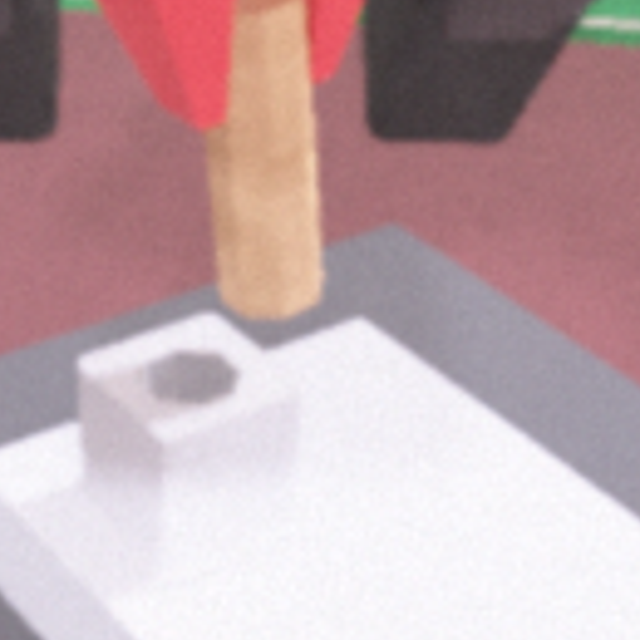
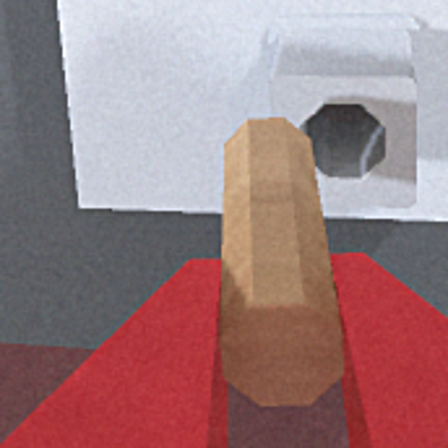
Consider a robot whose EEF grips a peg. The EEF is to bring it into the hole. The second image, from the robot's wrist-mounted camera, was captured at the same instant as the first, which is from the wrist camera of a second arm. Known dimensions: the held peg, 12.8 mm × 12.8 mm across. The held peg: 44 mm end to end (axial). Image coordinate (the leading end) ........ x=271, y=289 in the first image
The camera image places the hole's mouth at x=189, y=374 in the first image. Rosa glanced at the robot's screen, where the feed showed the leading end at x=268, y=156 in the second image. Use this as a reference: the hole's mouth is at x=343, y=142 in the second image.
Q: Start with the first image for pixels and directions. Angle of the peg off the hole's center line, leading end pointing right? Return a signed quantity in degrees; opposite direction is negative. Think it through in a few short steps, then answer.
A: Leading end at x=271, y=289
30 mm back along its center line: x=255, y=91
If it were straight, that would be at x=279, y=84
The difference has a component of 23.8 px left
At about 8.02 px/mm, that's 23.8 / 8.02 = 3.0 mm
Its rear end leans asin(3.0 / 30) = 6° that way, so its leading end points right
Final answer: 6
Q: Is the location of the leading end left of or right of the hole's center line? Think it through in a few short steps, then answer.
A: Leading end at x=271, y=289, hole at x=189, y=374
Gap along the axis ≈ 11.4 mm
Pushed straight in, it lands at x=268, y=361
Its miss has a component of 78.9 px right
Scale that way ≈ 7.37 px/mm
Offset = 78.9 / 7.37 = 10.7 mm
Final answer: right
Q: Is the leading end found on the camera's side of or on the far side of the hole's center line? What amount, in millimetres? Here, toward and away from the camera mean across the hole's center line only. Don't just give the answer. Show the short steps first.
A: The first image: leading end at x=271, y=289, hole at x=189, y=374
The second image: leading end at x=268, y=156, hole at x=343, y=142
Let g be the gap along the axis, d the offset away from the first image's camera, and s the offset to the right in the first image
s ≈ 10.7 mm
In the first image it looks 11.4 mm out along the axis: 0.83 g + 0.55 d - 0.01 s = 11.4
In the second image it looks -11.0 mm across the axis (right is positive): -0.55 d - 0.83 s = -11.0
Solving: g = 11.3 mm, d = 3.9 mm
Final answer: far side, 3.9 mm
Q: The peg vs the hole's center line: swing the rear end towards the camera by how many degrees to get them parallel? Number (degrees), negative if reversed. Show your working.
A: Leading end at x=271, y=289
30 mm back along its center line: x=255, y=91
If it were straight, that would be at x=279, y=84
The difference has a component of 6.5 px towards the camera
At about 3.34 px/mm, that's 6.5 / 3.34 = 1.9 mm
Its rear end leans asin(1.9 / 30) = 4° that way, so its leading end points away from the camera
Final answer: -4
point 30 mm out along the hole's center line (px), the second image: x=340, y=248
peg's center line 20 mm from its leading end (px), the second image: x=273, y=230
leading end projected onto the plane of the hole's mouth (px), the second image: x=274, y=123
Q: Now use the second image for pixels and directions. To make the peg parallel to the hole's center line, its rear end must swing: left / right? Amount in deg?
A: left, 7°
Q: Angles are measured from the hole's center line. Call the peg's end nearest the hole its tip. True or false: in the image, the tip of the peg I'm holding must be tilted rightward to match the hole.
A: True
